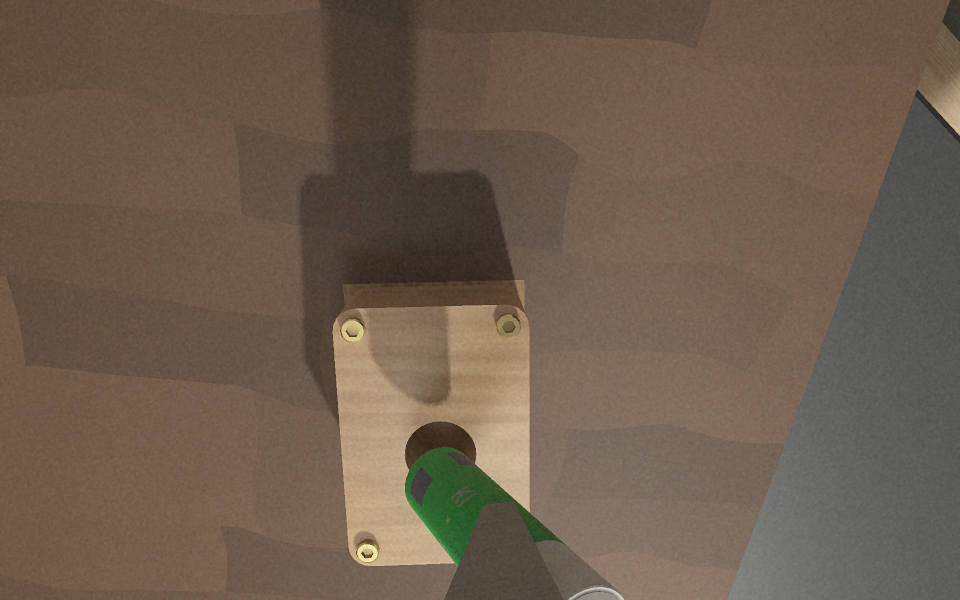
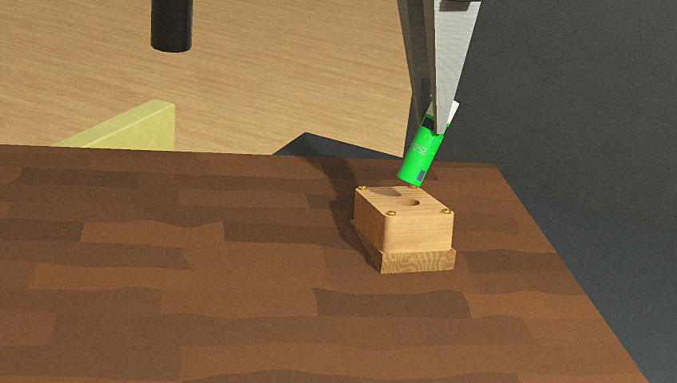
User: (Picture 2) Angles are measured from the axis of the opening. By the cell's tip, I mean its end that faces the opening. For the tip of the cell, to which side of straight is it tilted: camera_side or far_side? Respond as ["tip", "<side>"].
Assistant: ["tip", "camera_side"]

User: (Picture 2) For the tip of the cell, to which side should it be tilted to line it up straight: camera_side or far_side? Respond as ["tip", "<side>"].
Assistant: ["tip", "far_side"]

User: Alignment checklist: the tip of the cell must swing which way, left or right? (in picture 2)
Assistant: right

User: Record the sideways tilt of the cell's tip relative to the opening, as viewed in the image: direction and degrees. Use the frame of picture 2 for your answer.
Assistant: Left, 21°
